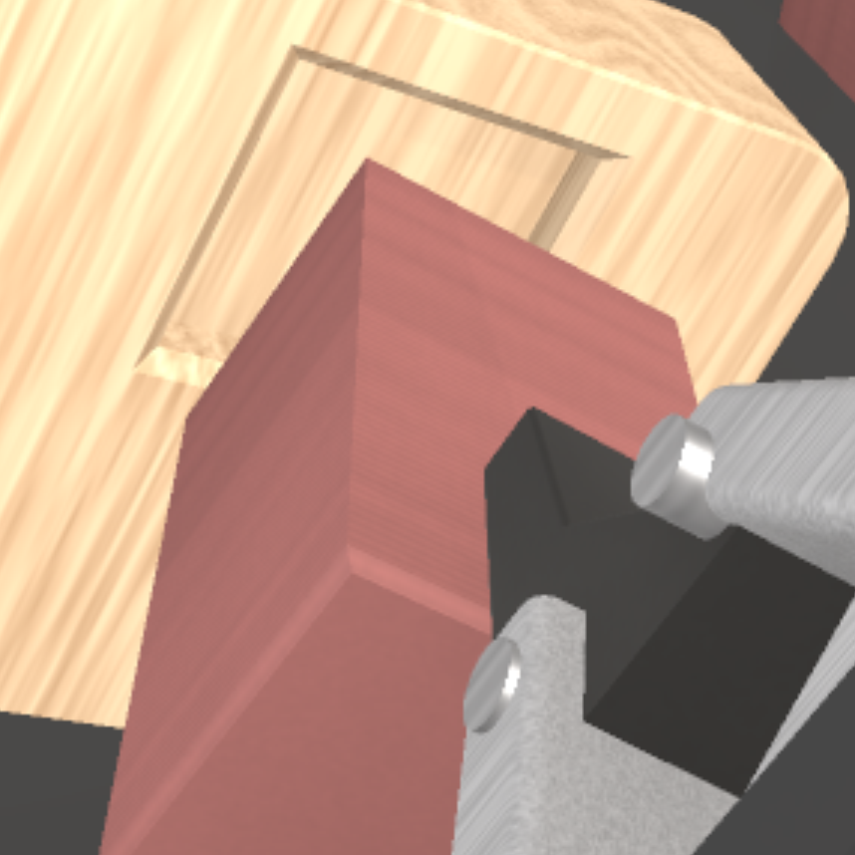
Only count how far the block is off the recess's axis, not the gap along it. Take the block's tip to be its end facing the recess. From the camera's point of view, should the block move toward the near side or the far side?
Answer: Toward the near side.
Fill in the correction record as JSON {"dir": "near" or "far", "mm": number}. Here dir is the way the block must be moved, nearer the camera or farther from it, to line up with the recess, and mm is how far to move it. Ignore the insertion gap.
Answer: {"dir": "near", "mm": 0.9}
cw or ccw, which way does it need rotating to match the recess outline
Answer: ccw
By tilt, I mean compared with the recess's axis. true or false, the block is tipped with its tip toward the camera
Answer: false
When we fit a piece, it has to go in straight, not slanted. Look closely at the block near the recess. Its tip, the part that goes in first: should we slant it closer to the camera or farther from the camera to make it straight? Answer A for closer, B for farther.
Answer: A
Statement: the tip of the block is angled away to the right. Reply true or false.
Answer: true
